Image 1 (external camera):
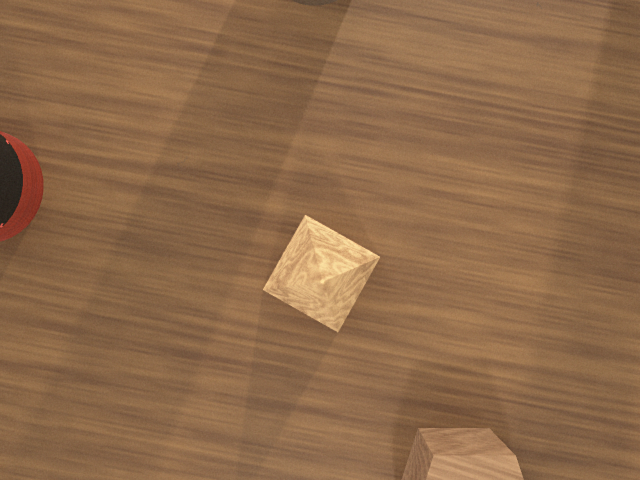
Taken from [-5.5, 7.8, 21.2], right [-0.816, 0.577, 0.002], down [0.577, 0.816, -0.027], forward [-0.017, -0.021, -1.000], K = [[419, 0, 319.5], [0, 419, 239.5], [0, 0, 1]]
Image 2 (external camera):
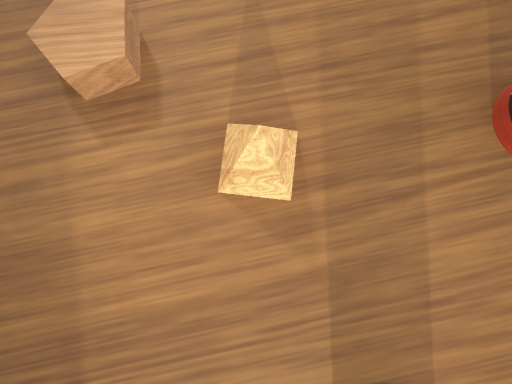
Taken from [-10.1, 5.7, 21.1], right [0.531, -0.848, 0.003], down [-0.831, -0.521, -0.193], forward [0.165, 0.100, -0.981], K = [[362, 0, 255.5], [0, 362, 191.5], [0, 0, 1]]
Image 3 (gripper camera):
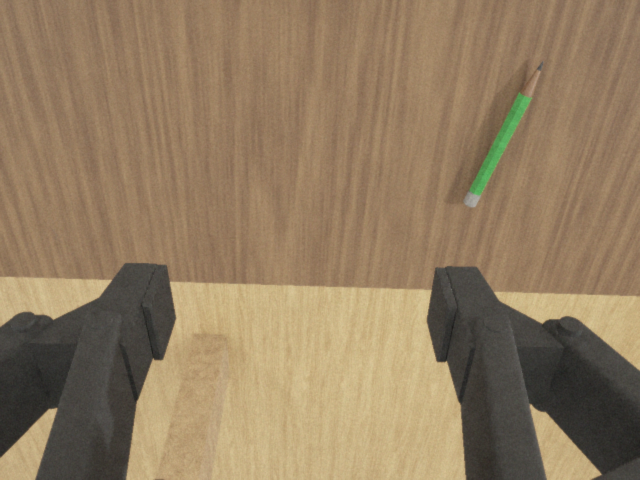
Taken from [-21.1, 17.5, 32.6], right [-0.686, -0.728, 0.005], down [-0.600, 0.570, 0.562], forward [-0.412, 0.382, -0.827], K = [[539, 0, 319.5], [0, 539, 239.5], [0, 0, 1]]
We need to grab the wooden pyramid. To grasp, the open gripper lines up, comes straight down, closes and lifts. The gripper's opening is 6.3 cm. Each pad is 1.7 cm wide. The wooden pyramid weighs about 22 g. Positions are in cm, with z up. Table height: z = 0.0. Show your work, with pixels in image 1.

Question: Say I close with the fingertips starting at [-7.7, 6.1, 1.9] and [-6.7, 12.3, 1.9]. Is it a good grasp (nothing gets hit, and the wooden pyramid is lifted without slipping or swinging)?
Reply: Open fingertips: [338, 193] and [398, 316]
Their height above the table: 1.9 cm
Way in: clear.
The fingers overlap it by 1.0 cm from their tips.
They meet a corner or a slope.
That's too steep for friction to hold.
Answer: No.
